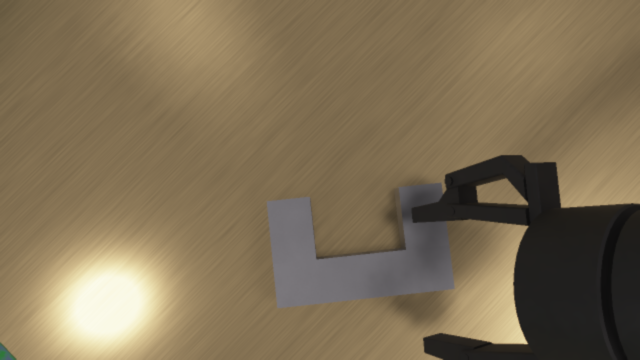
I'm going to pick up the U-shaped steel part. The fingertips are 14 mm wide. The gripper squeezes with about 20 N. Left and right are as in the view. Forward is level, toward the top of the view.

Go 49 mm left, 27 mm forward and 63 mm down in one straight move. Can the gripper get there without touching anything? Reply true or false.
false
